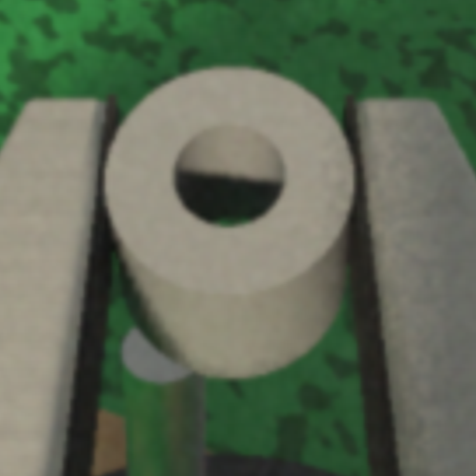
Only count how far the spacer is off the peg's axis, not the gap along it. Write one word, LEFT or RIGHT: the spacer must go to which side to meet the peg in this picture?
LEFT

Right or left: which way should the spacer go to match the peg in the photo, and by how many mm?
Left, 5.4 mm

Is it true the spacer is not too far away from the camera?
Yes

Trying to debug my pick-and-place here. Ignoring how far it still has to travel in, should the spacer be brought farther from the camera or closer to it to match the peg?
Farther

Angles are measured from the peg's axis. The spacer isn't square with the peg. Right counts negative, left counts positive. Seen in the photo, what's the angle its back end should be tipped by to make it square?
-2°

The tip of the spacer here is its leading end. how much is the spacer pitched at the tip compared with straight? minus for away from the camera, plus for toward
-20°

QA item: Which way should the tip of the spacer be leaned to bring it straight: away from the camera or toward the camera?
The tip should be leaned 20° toward the camera.

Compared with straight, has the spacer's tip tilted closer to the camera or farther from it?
Farther from the camera.
